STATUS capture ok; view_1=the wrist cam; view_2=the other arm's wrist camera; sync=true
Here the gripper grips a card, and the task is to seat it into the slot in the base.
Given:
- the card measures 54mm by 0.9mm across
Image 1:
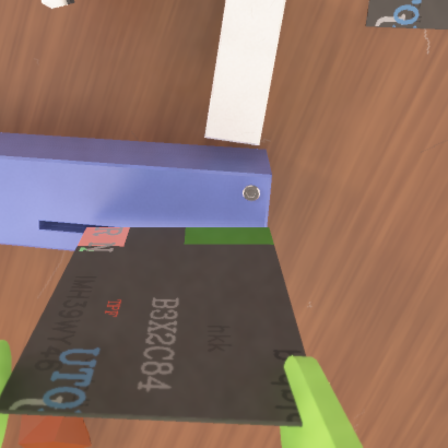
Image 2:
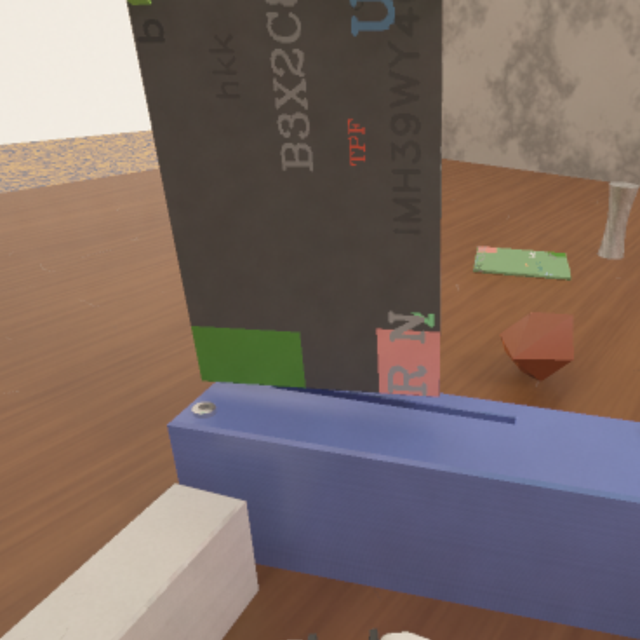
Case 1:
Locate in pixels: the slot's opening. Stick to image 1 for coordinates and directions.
(126, 232)
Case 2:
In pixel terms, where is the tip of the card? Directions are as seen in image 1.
(176, 228)
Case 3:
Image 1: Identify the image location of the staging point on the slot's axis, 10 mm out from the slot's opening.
(120, 244)
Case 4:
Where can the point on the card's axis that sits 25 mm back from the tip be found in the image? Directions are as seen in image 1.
(172, 263)
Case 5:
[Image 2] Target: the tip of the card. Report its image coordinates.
(318, 388)
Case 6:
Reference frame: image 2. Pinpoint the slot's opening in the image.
(391, 401)
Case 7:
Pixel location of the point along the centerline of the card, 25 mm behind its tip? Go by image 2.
(307, 276)
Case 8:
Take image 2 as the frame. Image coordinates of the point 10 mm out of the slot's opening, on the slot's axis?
(391, 361)
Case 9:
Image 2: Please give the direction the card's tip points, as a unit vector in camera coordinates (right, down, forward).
[-0.01, 0.87, 0.49]
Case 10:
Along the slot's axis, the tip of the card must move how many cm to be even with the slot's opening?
0.29 cm
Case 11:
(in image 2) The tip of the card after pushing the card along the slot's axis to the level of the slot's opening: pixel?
(319, 400)
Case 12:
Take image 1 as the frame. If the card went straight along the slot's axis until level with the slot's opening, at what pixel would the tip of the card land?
(177, 225)
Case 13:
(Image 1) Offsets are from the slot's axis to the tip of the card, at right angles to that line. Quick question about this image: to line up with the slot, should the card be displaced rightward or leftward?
It should be displaced leftward.
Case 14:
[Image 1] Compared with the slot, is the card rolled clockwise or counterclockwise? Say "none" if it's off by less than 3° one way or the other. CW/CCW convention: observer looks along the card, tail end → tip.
Counterclockwise
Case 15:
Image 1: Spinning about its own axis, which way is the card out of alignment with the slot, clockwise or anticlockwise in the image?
It's out anticlockwise.
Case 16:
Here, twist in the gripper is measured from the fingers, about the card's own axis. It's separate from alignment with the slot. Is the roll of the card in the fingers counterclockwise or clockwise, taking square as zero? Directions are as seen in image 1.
Counterclockwise
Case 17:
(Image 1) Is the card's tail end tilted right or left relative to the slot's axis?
Right
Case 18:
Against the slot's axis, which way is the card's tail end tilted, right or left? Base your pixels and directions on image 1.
Right
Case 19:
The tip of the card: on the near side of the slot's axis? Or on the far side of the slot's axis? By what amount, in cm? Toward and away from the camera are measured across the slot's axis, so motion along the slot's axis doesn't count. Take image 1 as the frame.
0.85 cm to the near side
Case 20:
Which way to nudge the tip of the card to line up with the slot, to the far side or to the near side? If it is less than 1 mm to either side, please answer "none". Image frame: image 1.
Far side
